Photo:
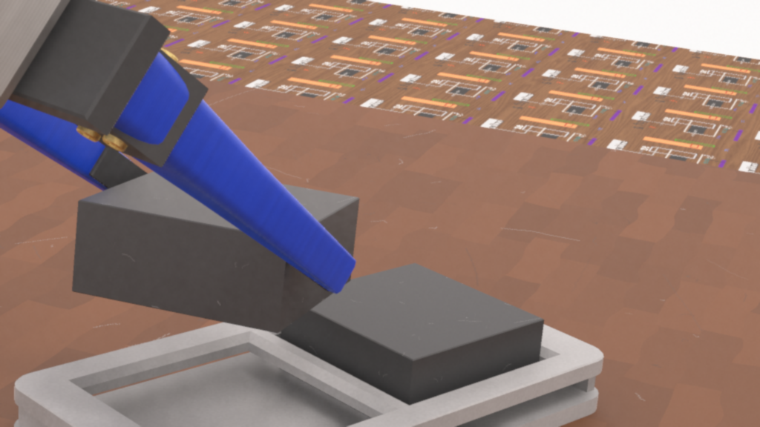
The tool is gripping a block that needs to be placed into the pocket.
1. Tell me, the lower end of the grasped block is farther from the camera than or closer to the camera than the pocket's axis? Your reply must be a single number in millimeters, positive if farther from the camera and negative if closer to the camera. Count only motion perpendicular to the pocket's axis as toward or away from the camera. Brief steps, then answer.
Leading end at (217, 286), pocket at (233, 394)
Gap along the axis ≈ 30.4 mm
Pushed straight in, it lands at (210, 407)
Its miss has a component of 13.9 px closer to the camera
Scale that way ≈ 1.83 px/mm
Offset = 13.9 / 1.83 = 7.6 mm
So: -7.6
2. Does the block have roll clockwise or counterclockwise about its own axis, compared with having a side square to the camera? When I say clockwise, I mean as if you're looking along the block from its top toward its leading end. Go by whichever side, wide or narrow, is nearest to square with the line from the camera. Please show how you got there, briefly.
Across its leading end, its midline runs from (121, 267) to (316, 306)
Square to the camera, that would run from (110, 277) to (322, 295)
So it's rolled about 21° clockwise
So: Clockwise
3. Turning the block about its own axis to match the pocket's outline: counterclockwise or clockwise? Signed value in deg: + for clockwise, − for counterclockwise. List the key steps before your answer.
Across its leading end, its midline runs from (121, 267) to (316, 306)
Matched to the pocket, that would run from (154, 259) to (286, 316)
So it's rolled about 29° counterclockwise
So: 29
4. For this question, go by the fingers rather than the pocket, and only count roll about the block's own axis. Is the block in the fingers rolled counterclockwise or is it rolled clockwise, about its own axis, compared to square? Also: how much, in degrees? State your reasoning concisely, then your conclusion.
Across its leading end, its midline runs from (121, 267) to (316, 306)
Square in the fingers, that would run from (154, 259) to (285, 316)
So it's rolled about 29° counterclockwise
So: 29° counterclockwise
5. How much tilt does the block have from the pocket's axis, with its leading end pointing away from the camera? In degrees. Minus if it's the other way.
-5
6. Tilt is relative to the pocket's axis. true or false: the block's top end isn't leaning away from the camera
false
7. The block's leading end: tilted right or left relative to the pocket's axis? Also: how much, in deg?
2° left
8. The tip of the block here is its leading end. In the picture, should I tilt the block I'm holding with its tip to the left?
No
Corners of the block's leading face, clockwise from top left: (71, 291), (164, 246), (350, 281), (278, 333)
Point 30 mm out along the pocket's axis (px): (240, 277)
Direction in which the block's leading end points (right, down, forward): [-0.11, 0.97, 0.23]
